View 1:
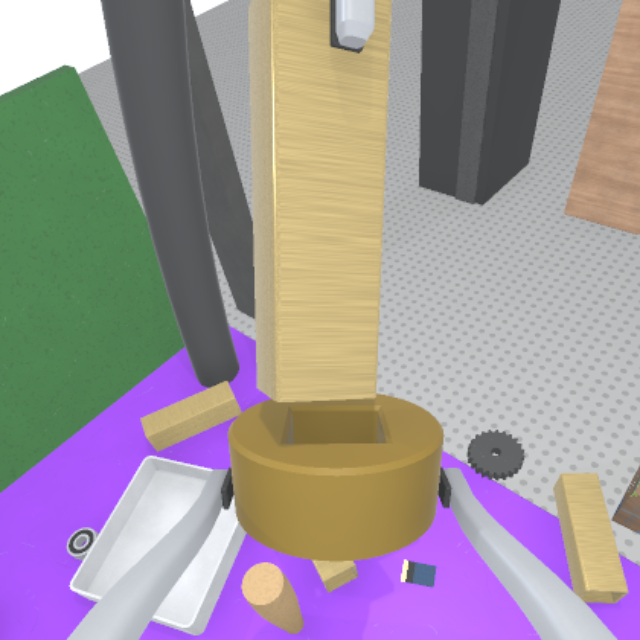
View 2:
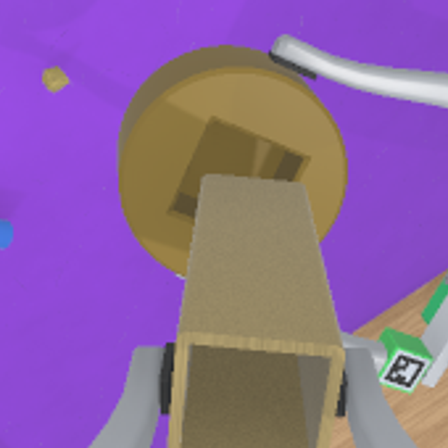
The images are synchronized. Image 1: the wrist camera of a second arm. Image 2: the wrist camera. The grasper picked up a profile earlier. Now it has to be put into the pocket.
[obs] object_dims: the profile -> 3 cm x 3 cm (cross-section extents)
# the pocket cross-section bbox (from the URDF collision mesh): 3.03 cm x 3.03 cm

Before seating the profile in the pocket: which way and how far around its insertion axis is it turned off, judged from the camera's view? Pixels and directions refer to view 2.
counterclockwise 19°
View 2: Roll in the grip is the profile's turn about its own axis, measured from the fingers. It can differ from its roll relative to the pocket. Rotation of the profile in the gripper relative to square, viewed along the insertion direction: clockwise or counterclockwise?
Clockwise
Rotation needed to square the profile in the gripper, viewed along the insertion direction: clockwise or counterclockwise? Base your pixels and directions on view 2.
Counterclockwise
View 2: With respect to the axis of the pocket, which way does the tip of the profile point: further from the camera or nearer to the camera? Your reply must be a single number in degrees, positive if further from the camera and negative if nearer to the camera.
7
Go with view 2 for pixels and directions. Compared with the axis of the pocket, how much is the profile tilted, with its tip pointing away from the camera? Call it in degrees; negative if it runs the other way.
7
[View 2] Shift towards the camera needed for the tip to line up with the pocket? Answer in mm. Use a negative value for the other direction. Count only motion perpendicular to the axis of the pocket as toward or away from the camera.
8.4
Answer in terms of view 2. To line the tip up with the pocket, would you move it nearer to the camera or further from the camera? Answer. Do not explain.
Nearer
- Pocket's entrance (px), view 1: x=335, y=422
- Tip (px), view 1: x=313, y=392
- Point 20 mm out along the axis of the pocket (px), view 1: x=335, y=362
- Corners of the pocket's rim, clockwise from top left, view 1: x=292, y=407, x=378, y=406, x=387, y=441, x=285, y=442
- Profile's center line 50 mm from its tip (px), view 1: x=314, y=214
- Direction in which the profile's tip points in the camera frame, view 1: [-0.01, 0.97, 0.26]
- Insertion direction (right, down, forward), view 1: [0.01, 0.91, 0.41]
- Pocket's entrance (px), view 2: x=238, y=185
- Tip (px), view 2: x=249, y=227
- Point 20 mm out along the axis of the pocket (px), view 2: x=248, y=212
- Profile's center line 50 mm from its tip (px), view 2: x=250, y=296
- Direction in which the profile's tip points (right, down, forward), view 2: [0.00, -0.41, 0.91]
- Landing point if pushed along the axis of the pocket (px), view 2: x=243, y=211
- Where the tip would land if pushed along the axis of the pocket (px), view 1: x=314, y=428
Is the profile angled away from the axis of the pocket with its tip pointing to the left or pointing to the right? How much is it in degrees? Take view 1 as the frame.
Left, 1 degree
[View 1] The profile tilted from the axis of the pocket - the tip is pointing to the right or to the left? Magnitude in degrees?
Left, 1 degree
